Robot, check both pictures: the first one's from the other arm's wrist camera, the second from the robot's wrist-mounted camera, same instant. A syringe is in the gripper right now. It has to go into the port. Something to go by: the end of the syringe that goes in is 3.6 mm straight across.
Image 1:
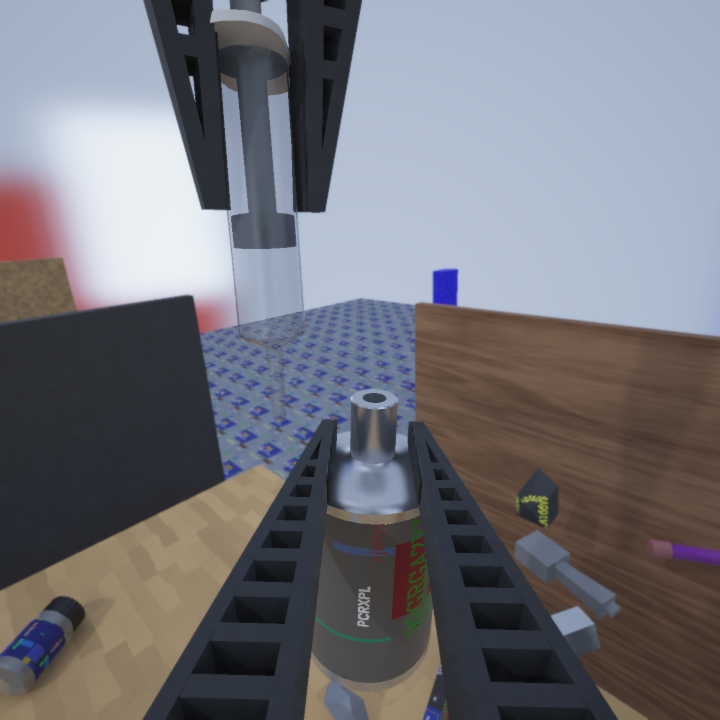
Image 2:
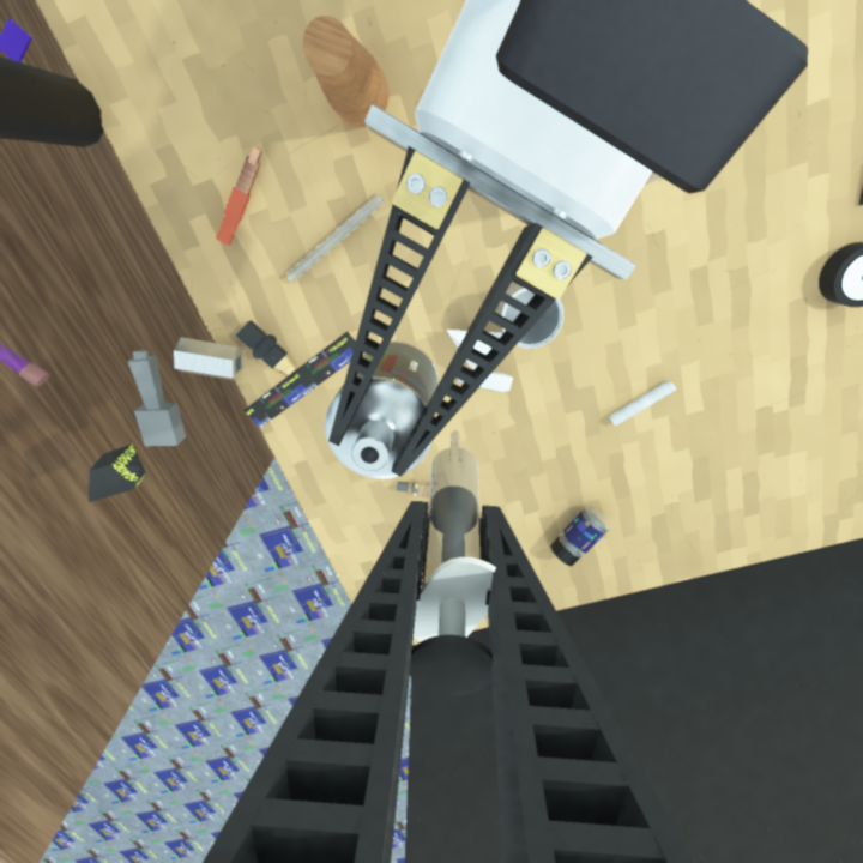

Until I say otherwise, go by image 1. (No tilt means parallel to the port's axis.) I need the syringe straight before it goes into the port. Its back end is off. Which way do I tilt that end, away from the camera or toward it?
Toward the camera.
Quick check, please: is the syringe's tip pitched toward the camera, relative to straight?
Yes
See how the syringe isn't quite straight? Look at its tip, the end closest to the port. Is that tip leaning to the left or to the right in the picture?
Right
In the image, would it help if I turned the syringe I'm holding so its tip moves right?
No
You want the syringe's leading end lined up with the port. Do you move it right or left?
right
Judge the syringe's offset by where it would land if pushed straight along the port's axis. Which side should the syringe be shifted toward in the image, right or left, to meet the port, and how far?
Right, 24.1 mm
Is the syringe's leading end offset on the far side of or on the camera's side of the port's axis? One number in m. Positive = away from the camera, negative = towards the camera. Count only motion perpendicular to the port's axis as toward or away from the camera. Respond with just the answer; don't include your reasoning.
-0.0233
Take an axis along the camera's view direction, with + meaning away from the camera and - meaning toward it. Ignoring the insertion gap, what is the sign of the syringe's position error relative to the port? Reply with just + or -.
-
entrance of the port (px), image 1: (374, 397)
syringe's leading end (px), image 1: (279, 419)
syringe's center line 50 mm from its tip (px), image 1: (260, 187)
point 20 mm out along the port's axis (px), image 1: (376, 330)
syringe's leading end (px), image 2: (455, 433)
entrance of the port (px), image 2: (369, 455)
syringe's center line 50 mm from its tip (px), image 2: (453, 532)
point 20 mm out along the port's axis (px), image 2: (359, 481)
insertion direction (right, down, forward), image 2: [0.05, -0.40, 0.92]
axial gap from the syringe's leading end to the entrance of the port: 0.0052 m
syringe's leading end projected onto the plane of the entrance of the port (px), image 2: (455, 427)
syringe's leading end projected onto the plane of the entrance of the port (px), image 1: (280, 439)
